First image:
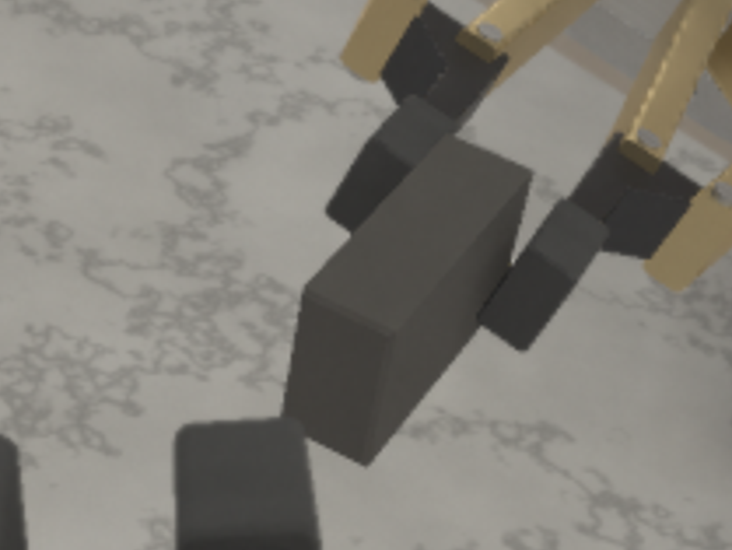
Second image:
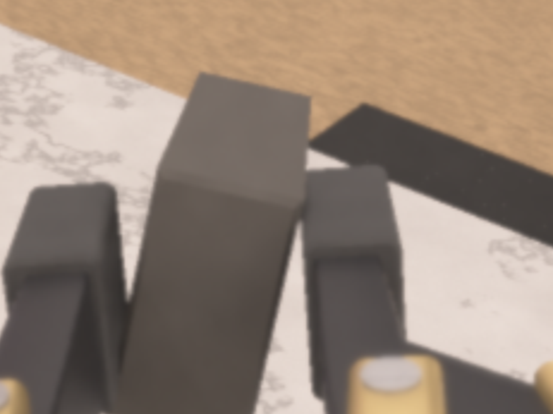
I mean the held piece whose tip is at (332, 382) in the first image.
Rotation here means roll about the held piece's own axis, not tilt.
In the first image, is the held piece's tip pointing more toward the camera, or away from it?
toward
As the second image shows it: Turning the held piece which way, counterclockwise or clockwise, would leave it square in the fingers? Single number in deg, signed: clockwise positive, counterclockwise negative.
-16
